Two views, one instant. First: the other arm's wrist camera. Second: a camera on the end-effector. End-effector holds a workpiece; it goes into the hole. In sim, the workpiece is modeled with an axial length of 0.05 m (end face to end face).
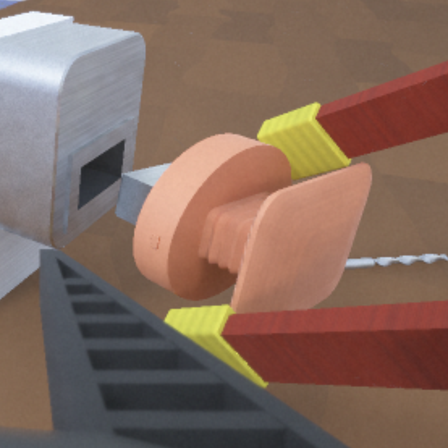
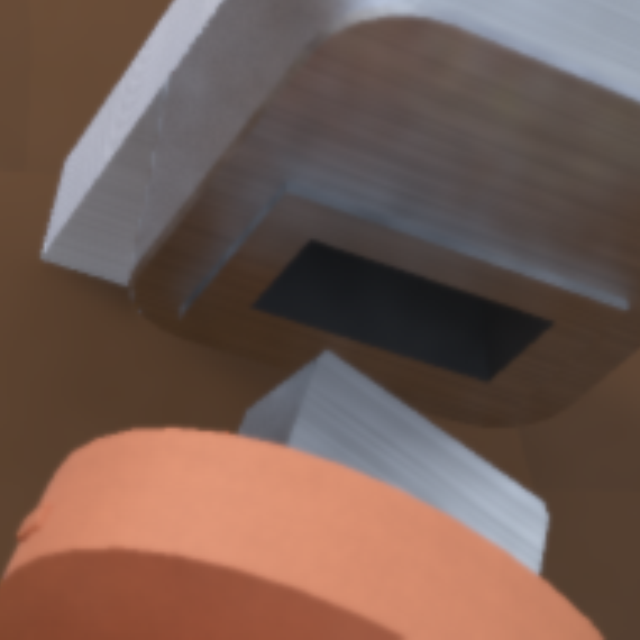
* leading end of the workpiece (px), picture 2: [400, 451]
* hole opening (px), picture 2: [404, 314]
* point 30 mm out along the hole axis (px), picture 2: [398, 622]
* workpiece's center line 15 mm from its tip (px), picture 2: [358, 602]
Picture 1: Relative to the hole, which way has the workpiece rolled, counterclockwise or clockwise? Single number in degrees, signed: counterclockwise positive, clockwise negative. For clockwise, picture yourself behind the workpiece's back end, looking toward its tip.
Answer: -6
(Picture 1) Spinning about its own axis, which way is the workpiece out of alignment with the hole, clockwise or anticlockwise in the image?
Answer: It's out clockwise.
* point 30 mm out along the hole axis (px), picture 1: [200, 200]
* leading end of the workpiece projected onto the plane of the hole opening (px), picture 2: [403, 316]
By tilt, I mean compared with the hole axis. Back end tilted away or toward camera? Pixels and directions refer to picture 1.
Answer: toward
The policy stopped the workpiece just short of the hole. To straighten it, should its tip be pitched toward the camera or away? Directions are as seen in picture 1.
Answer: Its tip should be pitched toward the camera.
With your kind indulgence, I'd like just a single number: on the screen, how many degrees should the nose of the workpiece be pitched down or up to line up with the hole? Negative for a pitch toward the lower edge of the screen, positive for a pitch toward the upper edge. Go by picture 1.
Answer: -6°
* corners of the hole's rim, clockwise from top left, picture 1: [81, 167], [125, 138], [121, 177], [77, 210]
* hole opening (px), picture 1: [102, 172]
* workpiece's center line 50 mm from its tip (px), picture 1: [321, 259]
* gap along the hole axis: 14.5 mm
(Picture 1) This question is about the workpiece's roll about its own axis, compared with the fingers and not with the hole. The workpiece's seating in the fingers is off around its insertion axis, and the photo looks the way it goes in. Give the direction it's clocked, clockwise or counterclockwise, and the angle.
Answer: clockwise, 32°
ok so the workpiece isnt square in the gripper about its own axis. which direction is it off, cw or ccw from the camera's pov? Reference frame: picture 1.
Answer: cw
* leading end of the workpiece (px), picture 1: [147, 186]
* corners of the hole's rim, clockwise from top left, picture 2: [310, 238], [556, 322], [488, 382], [249, 307]
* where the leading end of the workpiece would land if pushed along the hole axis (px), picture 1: [102, 173]
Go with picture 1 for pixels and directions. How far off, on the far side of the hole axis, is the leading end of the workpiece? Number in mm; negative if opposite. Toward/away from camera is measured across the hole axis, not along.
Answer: 0.1
